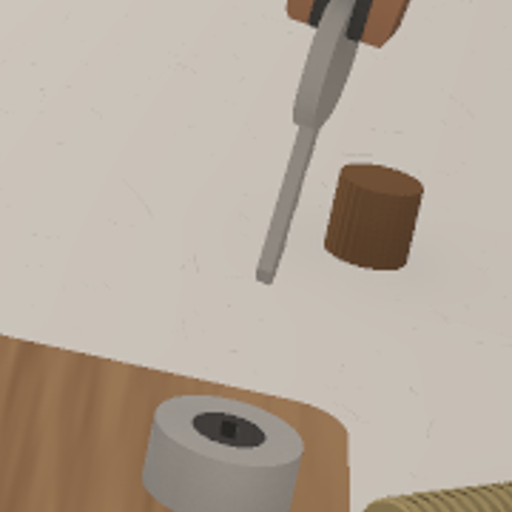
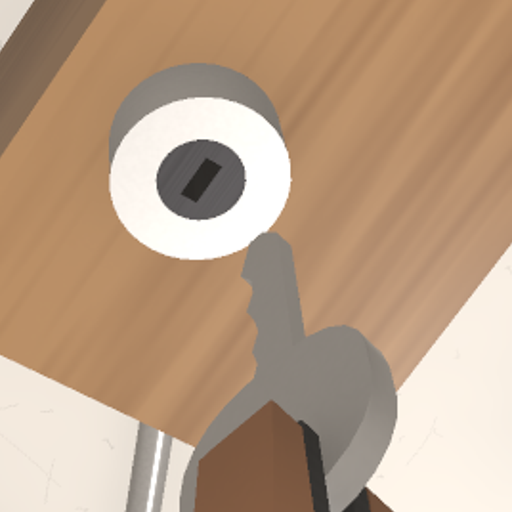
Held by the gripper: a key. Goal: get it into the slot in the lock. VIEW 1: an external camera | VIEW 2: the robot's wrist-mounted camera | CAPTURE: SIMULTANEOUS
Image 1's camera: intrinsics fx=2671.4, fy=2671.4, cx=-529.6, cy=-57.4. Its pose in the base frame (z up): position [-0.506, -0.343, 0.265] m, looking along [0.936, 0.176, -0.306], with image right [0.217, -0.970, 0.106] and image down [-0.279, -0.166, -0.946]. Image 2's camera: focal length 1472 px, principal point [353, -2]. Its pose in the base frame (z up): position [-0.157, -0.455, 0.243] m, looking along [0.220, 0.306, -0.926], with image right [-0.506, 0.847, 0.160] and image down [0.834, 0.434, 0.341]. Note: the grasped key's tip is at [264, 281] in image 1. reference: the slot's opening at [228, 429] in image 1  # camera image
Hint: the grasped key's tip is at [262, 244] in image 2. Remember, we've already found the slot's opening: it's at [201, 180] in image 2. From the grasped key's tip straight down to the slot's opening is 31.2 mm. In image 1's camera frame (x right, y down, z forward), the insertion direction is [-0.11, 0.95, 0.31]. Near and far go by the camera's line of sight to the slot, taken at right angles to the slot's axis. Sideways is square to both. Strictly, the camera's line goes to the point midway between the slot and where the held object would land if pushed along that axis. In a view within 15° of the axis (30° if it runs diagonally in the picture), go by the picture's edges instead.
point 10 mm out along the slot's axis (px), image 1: [240, 376]
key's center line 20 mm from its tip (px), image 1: [297, 169]
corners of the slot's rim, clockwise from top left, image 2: [206, 157], [222, 166], [196, 202], [180, 193]
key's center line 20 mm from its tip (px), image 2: [272, 334]
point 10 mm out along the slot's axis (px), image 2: [206, 215]
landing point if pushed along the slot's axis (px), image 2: [238, 128]
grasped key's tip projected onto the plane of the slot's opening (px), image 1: [226, 453]
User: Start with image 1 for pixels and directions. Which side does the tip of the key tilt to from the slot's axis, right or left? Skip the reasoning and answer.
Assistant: left
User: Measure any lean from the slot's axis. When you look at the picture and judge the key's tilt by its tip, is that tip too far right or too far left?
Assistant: The tip is too far left.
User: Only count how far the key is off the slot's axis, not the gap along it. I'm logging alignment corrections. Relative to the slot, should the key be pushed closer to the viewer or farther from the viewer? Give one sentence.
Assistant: It should be pushed farther from the viewer.
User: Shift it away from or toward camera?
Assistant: Away
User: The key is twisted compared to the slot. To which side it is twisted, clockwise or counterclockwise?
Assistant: Clockwise
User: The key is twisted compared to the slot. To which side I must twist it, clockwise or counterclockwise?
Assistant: Counterclockwise
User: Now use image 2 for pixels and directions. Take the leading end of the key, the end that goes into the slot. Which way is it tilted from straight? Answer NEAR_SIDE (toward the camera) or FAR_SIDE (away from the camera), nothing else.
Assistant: FAR_SIDE
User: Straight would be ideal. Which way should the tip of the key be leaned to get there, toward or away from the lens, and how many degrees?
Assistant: Toward the lens, 3°
